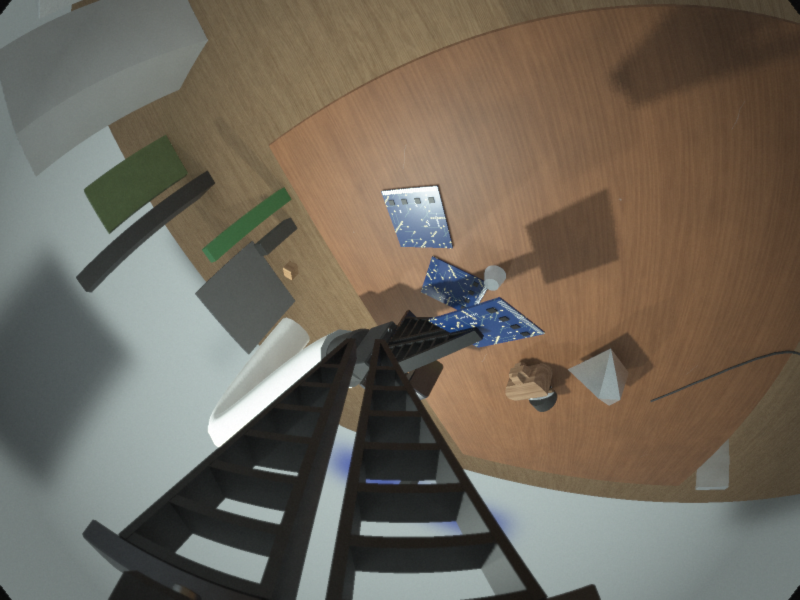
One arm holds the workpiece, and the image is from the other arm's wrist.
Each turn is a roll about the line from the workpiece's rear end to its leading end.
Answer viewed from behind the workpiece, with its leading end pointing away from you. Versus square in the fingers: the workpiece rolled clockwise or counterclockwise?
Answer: Clockwise
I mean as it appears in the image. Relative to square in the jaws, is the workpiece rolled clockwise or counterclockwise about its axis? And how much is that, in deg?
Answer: Counterclockwise, 19 degrees
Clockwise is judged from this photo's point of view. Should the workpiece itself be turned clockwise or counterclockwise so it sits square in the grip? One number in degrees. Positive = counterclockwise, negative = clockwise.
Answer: -19
